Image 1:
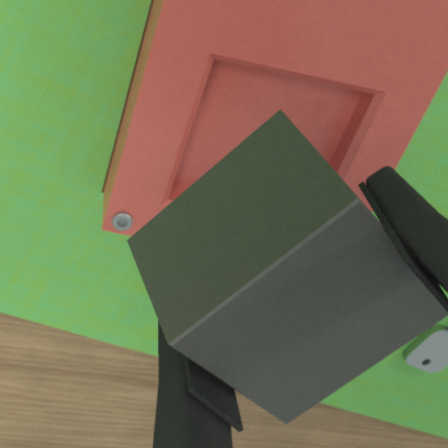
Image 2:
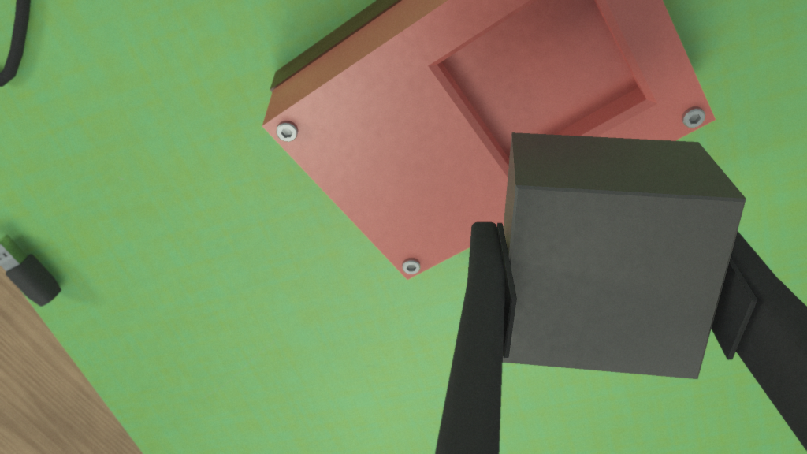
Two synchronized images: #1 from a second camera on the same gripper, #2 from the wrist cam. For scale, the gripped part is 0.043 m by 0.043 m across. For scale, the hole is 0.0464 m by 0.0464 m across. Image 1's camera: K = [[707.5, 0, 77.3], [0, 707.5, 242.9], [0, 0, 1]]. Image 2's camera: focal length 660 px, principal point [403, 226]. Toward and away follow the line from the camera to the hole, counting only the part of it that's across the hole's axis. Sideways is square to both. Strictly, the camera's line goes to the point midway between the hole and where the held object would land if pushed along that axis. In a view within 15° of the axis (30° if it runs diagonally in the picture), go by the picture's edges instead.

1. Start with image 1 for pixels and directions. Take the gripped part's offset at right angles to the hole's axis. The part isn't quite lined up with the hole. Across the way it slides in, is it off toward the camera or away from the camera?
toward

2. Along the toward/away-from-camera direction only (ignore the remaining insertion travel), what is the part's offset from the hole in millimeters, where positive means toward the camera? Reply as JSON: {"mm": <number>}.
{"mm": 10.2}

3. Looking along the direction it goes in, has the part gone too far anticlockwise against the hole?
No

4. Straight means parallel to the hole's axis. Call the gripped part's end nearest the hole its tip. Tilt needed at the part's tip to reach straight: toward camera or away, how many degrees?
Away, 8.0°

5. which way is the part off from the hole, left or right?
left

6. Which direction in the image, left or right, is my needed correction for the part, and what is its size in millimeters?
Right, 8.4 mm

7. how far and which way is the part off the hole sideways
8.4 mm left

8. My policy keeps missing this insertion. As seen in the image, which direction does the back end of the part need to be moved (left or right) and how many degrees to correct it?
Left, 11.9 degrees

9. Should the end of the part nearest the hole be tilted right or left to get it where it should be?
right
